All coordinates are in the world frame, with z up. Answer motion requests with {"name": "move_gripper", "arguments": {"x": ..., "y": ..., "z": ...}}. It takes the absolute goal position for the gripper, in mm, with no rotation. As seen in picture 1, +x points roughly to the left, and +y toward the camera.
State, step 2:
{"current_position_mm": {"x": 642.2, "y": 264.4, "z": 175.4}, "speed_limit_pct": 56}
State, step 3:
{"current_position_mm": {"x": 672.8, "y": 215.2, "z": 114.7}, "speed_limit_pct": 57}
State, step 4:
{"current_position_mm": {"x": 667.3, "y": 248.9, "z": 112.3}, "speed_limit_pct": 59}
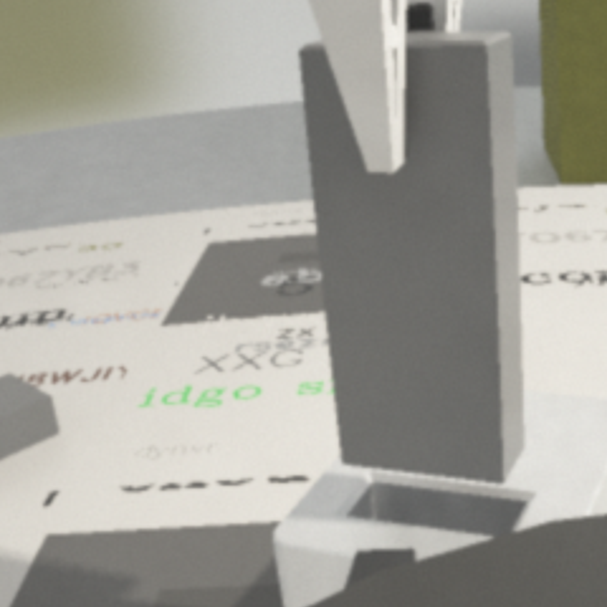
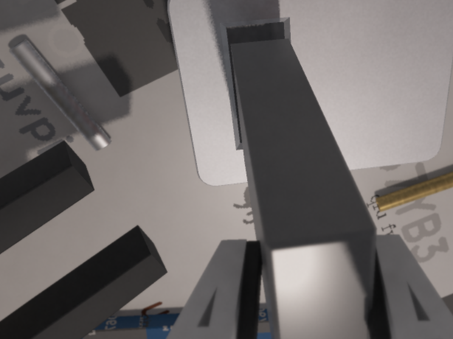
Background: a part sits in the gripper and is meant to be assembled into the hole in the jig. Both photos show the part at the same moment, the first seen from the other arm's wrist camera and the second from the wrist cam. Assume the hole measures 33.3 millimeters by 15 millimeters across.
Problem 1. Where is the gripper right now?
{"x": 667.3, "y": 248.9, "z": 112.3}
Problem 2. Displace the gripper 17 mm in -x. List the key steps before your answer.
Now at {"x": 667.3, "y": 248.9, "z": 112.3}
Move by {"x": -17.0, "y": 0.0, "z": 0.0}
x: 667.3 - 17.0 = 650.3
y: 248.9 + 0.0 = 248.9
z: 112.3 + 0.0 = 112.3
So: {"name": "move_gripper", "arguments": {"x": 650.3, "y": 248.9, "z": 112.3}}
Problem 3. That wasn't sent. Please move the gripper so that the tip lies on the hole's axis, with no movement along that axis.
{"name": "move_gripper", "arguments": {"x": 667.4, "y": 248.8, "z": 112.3}}
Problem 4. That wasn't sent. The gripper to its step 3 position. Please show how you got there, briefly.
Now at {"x": 667.3, "y": 248.9, "z": 112.3}
Move by {"x": 5.5, "y": -33.7, "z": 2.4}
x: 667.3 + 5.5 = 672.8
y: 248.9 - 33.7 = 215.2
z: 112.3 + 2.4 = 114.7
So: {"name": "move_gripper", "arguments": {"x": 672.8, "y": 215.2, "z": 114.7}}
